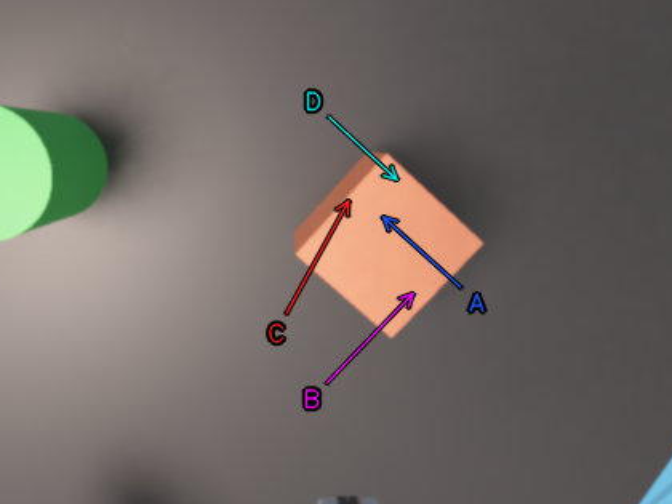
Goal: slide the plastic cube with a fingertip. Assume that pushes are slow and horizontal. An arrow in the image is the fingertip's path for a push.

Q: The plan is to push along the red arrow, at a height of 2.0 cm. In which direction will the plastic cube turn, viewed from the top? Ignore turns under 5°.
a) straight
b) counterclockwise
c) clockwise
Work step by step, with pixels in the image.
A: The push goes from [286, 313] to [348, 201].
In the image, it goes mostly up.
The center of mass is at [378, 237].
The push's line passes left of the center of mass.
Pushing up, left of the center of mass, turns it clockwise.
Answer: c
